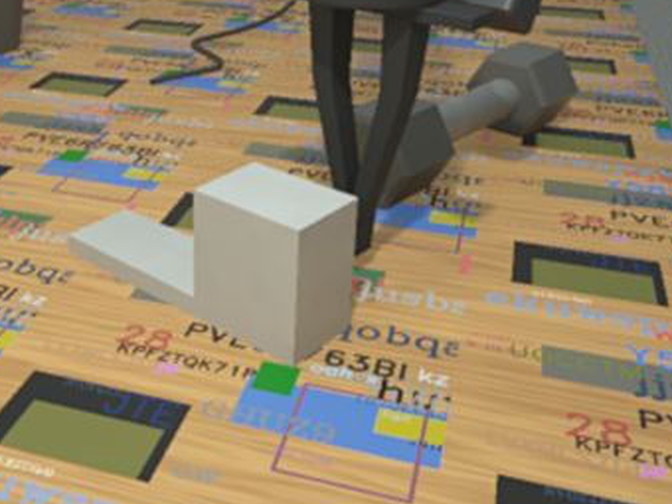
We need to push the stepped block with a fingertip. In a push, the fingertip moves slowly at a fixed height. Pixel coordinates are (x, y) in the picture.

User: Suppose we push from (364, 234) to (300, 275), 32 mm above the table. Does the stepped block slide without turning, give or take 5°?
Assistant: No
